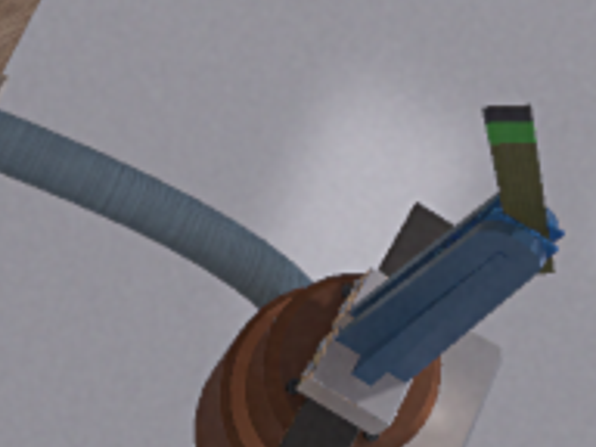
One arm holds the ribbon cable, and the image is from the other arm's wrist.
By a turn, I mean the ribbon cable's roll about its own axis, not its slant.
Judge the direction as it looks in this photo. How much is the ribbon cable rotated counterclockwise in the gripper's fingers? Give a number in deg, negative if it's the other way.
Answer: 20
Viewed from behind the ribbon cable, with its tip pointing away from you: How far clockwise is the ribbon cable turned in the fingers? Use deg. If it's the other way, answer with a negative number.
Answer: 20
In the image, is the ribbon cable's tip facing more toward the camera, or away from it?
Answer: Toward
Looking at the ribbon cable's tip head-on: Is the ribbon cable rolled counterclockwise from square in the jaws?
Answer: Yes
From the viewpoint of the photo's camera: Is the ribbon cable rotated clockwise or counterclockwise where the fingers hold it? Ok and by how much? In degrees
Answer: 20 deg counterclockwise
